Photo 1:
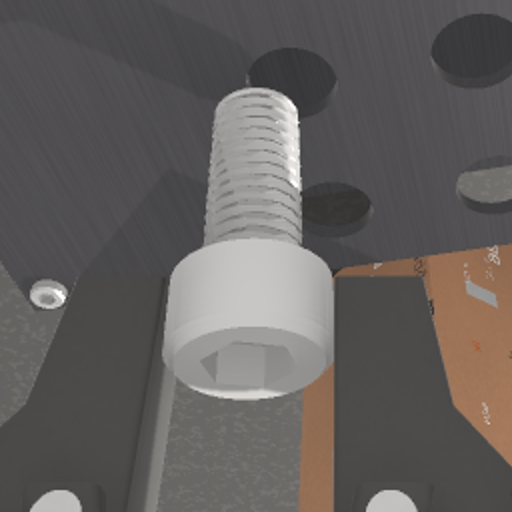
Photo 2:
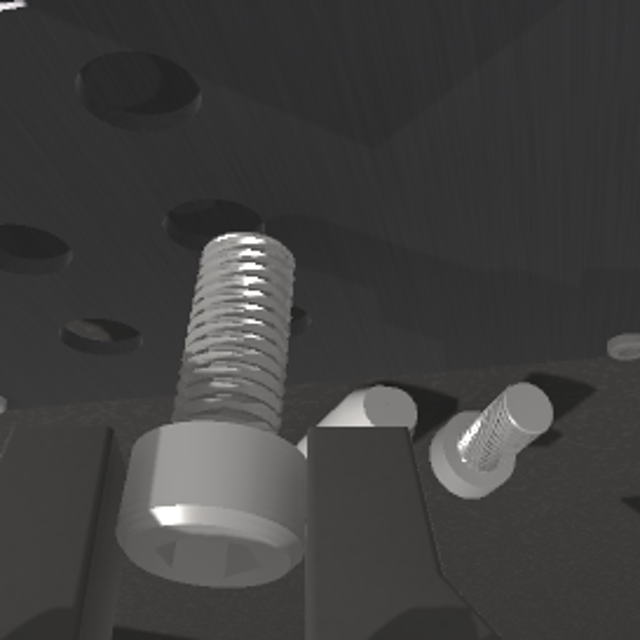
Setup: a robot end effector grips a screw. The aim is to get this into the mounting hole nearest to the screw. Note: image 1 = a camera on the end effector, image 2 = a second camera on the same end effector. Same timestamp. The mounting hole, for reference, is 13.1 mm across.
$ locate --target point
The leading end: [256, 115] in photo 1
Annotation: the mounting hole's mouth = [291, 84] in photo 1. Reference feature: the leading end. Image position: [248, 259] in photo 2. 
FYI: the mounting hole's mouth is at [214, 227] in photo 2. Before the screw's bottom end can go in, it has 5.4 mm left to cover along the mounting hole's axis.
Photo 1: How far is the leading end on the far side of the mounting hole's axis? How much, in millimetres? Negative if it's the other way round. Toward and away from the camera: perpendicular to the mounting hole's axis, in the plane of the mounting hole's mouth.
2

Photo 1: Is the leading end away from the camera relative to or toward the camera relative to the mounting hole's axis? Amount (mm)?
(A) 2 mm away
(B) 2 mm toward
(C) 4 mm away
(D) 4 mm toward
A

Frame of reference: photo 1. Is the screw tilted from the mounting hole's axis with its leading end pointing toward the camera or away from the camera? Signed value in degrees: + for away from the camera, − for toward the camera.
-6

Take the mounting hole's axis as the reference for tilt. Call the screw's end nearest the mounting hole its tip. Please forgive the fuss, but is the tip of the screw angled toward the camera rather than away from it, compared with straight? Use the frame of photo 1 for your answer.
Yes

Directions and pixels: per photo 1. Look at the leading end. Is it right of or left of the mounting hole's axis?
Left

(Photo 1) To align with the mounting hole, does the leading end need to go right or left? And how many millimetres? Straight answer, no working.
Right, 5 mm

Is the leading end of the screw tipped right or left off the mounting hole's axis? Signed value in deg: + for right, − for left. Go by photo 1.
-4

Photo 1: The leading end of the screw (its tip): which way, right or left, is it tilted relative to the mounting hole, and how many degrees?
Left, 4°
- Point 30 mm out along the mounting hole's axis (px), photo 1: [278, 246]
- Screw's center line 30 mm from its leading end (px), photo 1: [251, 310]
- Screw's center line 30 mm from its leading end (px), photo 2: [216, 494]
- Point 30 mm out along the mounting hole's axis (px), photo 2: [196, 459]
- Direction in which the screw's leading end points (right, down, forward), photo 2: [0.06, -0.72, 0.69]
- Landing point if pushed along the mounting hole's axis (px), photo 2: [250, 222]
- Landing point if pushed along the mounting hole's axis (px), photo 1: [259, 91]

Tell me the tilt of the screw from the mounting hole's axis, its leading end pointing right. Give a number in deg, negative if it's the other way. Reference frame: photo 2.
4
